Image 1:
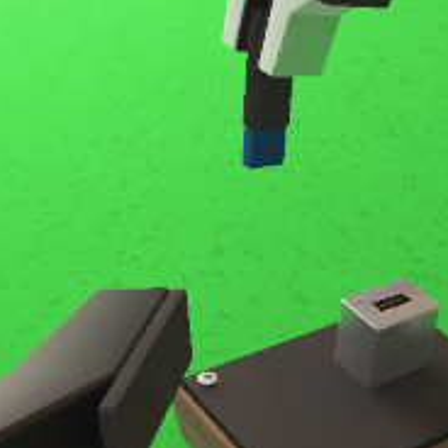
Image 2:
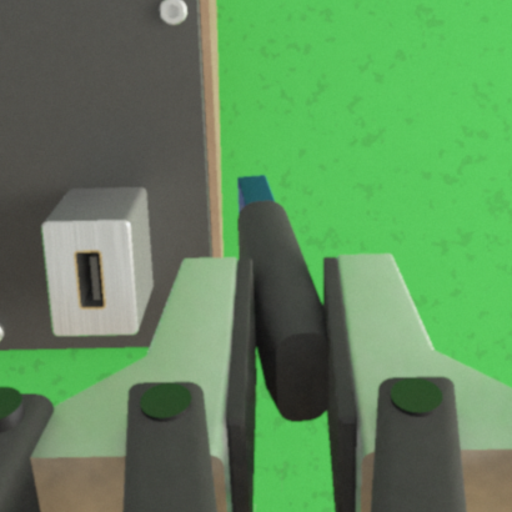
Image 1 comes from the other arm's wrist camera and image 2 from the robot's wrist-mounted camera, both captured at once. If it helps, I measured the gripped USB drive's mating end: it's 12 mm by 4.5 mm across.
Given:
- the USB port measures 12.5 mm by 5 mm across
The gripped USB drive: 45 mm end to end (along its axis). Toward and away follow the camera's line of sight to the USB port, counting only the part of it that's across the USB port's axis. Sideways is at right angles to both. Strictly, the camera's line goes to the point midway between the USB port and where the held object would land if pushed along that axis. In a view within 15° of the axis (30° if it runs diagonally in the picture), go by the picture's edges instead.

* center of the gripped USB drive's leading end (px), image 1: [262, 164]
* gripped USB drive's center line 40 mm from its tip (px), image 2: [295, 351]
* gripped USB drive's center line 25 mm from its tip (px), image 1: [269, 81]
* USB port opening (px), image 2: [90, 280]
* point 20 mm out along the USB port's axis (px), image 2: [67, 323]
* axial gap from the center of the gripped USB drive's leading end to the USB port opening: 36 mm
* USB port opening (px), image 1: [391, 302]
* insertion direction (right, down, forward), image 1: [-0.16, 0.83, 0.54]

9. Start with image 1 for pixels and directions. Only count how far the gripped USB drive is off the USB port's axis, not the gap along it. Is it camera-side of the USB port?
No.

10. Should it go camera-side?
Yes.

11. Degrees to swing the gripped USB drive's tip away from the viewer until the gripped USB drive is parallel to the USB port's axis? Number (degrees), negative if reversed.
10.0

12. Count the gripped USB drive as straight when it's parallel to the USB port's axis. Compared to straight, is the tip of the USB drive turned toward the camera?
Yes
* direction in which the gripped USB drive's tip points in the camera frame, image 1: [-0.13, 0.91, 0.39]
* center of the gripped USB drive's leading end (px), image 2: [252, 210]

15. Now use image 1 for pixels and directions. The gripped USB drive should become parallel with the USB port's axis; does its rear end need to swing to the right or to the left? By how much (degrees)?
right, 1.5 degrees

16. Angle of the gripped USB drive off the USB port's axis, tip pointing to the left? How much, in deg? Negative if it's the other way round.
-1.5
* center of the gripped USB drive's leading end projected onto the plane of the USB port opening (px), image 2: [257, 151]

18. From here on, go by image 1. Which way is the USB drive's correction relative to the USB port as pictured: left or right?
Right

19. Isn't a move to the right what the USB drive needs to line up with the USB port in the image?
Yes
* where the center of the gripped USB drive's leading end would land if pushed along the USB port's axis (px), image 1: [253, 265]
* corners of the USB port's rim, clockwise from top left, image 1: [370, 303], [402, 292], [412, 300], [381, 312]

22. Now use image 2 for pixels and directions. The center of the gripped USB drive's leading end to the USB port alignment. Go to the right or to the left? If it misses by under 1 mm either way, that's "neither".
left

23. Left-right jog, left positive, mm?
23 mm
